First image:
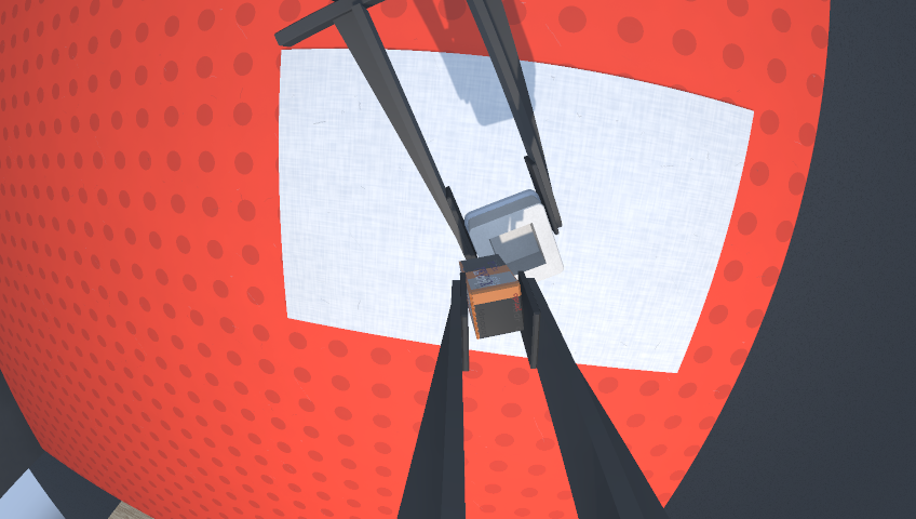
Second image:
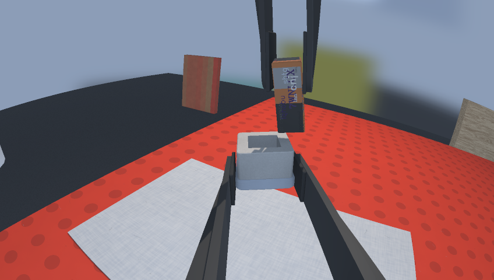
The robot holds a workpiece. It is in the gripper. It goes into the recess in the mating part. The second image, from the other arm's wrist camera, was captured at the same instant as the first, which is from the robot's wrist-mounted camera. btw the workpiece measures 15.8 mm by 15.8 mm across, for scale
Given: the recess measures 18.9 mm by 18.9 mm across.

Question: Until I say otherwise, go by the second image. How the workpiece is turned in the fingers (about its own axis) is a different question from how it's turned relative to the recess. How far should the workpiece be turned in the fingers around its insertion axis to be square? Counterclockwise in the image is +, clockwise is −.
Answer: -8.2°
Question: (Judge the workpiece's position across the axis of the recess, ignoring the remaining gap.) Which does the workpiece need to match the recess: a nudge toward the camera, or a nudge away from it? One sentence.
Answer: It needs a nudge toward the camera.
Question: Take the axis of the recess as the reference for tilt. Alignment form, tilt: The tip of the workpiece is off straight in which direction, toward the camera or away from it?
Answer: The tip is off straight by 5.2° away from the camera.
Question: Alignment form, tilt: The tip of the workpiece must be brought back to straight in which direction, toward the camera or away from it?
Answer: The tip must be brought back 5.2° toward the camera.
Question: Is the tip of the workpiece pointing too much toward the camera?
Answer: No
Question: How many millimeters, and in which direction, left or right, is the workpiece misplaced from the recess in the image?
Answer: 16.9 mm, right
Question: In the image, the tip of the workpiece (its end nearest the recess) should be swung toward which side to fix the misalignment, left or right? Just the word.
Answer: left
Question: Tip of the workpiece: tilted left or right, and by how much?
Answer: Right by 5.1°
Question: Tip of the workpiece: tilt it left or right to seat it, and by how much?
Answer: Left by 5.1°
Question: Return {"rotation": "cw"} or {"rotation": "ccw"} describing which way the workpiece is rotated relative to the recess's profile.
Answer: {"rotation": "cw"}
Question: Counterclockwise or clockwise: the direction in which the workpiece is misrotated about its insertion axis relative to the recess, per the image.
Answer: clockwise
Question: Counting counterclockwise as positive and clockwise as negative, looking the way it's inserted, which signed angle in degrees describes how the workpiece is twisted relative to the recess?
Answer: -12.2°
